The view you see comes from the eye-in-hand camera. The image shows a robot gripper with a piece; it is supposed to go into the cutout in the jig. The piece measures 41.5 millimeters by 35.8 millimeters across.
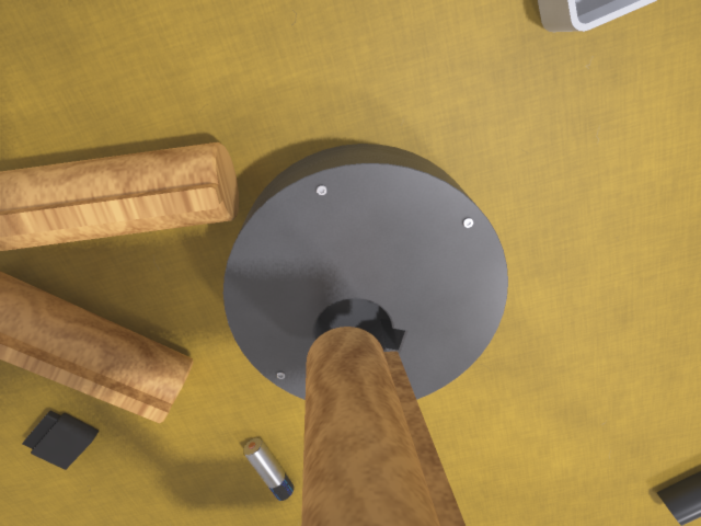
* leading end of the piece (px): (345, 361)
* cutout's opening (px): (353, 333)
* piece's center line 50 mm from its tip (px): (355, 431)
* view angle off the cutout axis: 36 degrees
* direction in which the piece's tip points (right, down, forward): [-0.08, -0.27, 0.96]
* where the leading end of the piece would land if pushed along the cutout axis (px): (344, 335)
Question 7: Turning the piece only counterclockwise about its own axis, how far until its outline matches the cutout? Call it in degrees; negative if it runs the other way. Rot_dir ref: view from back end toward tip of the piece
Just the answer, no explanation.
-14
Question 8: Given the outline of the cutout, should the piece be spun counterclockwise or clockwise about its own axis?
clockwise
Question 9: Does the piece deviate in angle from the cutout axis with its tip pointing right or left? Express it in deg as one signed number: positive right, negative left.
-3
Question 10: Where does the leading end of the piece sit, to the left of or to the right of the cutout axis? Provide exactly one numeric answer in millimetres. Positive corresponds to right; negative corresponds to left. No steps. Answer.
-4.6
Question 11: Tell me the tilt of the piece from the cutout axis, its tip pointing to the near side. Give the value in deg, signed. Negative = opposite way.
-10
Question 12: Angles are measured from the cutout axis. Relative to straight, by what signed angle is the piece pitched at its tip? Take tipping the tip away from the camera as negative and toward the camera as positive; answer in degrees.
-10°
